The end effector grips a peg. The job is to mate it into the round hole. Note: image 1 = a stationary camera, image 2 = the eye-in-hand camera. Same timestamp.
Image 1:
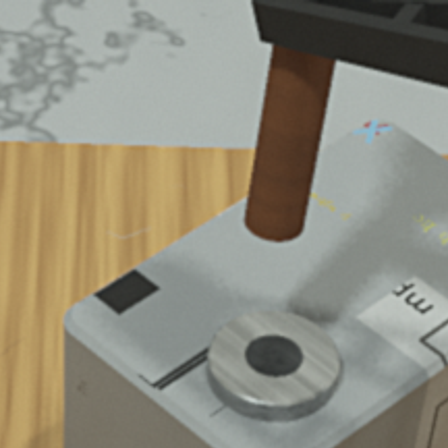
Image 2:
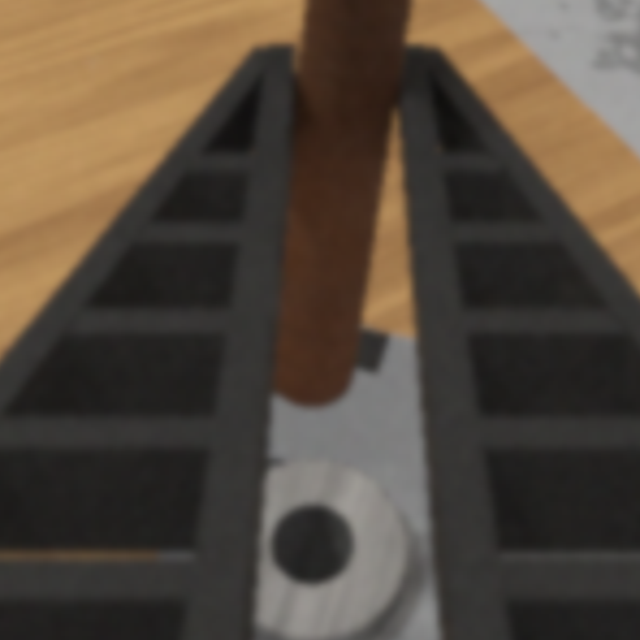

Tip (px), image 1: [274, 223]
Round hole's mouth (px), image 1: [274, 355]
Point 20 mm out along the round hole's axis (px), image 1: [285, 263]
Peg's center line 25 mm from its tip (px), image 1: [299, 81]
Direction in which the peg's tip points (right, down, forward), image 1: [-0.10, 0.62, 0.78]
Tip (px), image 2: [310, 369]
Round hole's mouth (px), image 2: [312, 543]
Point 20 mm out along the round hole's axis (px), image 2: [310, 433]
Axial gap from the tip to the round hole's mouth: 27 mm
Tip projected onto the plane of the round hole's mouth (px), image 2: [313, 521]
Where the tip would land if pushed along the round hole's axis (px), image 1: [259, 349]
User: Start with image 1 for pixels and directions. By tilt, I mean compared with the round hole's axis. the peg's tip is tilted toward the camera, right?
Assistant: yes
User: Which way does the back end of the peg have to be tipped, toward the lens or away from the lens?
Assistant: Toward the lens
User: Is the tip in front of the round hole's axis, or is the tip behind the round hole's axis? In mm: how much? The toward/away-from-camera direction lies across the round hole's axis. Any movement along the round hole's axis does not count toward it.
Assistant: Behind, 1 mm
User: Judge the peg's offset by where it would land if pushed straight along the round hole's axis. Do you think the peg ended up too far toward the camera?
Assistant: No
